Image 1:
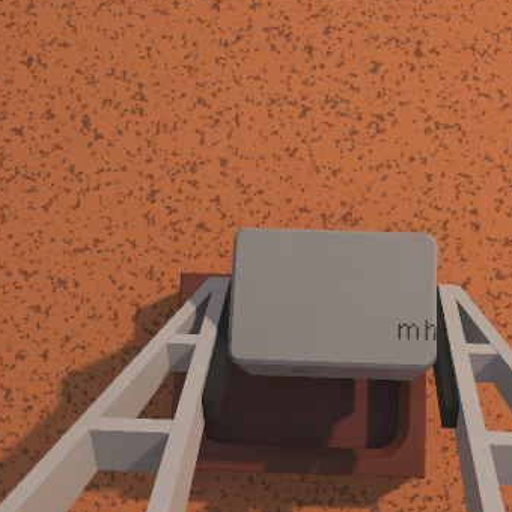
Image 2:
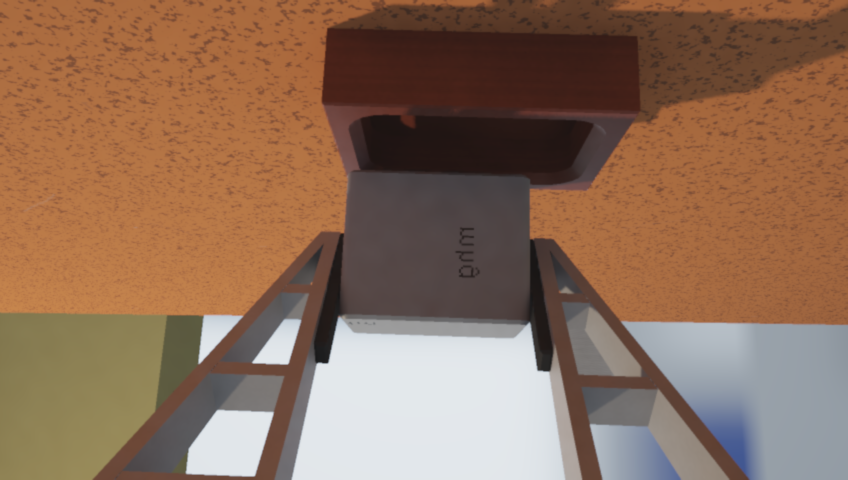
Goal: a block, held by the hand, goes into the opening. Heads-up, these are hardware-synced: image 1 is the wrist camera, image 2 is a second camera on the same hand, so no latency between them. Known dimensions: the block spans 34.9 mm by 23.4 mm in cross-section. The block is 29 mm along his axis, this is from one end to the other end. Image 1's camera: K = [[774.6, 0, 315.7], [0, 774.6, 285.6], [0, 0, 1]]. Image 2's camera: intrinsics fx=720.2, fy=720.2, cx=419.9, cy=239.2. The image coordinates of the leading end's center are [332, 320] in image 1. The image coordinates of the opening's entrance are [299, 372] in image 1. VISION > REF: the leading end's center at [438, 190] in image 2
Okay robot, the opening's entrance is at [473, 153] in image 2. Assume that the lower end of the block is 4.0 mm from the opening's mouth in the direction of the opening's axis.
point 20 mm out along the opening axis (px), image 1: [295, 364]
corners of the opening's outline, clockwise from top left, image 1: [204, 297], [401, 304], [399, 450], [195, 443]
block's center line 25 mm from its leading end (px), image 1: [333, 300]
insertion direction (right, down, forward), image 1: [0.02, 0.18, 0.98]
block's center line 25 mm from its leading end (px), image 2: [434, 311]
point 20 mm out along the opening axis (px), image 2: [471, 255]
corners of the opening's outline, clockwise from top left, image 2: [356, 118], [600, 125], [567, 182], [371, 176]
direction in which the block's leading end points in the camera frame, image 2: [0.04, -0.97, 0.25]
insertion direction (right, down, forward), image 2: [0.04, -0.97, 0.25]
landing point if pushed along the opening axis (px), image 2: [438, 171]
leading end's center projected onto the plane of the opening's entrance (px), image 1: [332, 323]
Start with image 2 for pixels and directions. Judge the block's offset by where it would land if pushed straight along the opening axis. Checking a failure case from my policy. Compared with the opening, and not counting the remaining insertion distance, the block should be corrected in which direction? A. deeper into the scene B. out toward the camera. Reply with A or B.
B
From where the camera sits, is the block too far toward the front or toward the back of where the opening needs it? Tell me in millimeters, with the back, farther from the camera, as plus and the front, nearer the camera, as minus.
+10.4 mm
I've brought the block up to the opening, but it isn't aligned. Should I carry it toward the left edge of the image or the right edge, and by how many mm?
The right edge, 6.7 mm
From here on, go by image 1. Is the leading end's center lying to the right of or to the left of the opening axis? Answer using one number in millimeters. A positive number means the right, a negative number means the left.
6.8
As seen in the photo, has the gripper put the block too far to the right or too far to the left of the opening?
It has put it too far to the right.
